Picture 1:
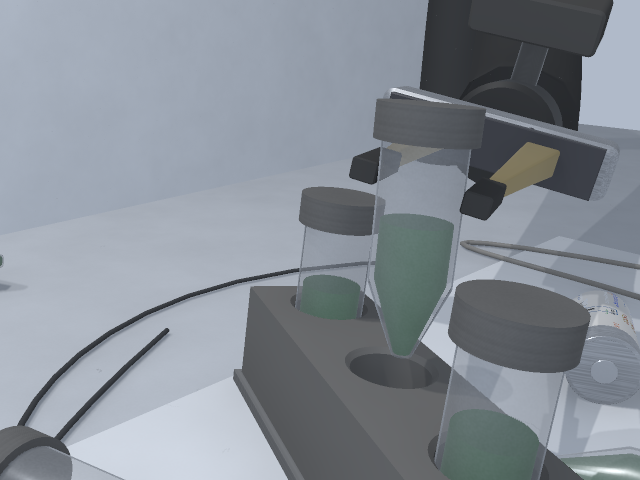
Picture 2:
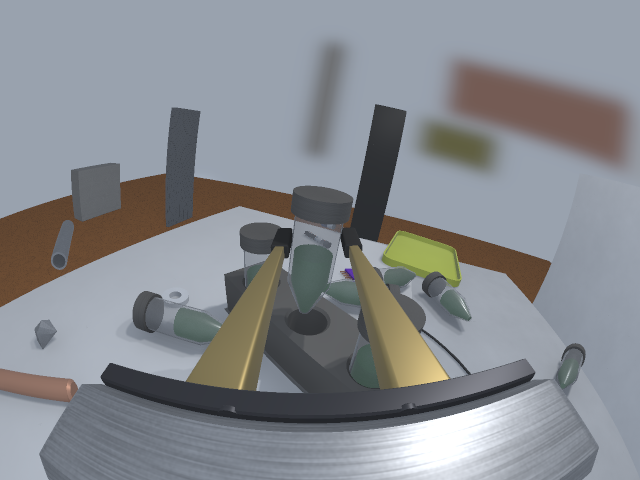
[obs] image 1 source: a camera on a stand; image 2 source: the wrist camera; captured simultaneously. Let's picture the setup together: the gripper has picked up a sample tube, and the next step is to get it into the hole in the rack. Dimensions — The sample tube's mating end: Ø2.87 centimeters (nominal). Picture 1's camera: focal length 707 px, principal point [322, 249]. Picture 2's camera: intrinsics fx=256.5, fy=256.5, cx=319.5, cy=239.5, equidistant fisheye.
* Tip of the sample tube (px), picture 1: [401, 354]
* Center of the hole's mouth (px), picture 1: [391, 366]
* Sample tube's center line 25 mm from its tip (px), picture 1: [409, 285]
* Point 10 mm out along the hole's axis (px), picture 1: [396, 340]
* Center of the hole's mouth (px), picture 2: [307, 319]
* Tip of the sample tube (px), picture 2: [304, 310]
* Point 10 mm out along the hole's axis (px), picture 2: [308, 308]
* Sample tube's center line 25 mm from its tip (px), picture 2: [308, 282]
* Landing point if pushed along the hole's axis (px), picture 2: [303, 317]
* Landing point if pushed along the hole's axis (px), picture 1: [398, 370]
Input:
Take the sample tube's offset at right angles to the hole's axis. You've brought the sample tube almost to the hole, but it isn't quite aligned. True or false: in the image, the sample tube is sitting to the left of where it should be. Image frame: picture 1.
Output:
False
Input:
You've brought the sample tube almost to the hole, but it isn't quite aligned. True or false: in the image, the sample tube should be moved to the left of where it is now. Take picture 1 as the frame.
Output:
True
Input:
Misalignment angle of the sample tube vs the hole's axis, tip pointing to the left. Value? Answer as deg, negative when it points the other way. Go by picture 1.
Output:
-3
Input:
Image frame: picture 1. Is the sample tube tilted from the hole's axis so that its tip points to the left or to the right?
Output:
Right
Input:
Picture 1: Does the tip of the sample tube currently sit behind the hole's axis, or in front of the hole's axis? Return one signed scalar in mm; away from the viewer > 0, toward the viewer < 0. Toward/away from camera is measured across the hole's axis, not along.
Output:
-2.4
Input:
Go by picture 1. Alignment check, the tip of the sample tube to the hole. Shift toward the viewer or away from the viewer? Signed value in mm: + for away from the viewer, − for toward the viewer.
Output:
2.4
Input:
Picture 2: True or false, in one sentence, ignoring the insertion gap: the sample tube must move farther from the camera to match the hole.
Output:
False, it must not move farther from the camera.
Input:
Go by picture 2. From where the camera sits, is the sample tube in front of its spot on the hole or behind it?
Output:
behind
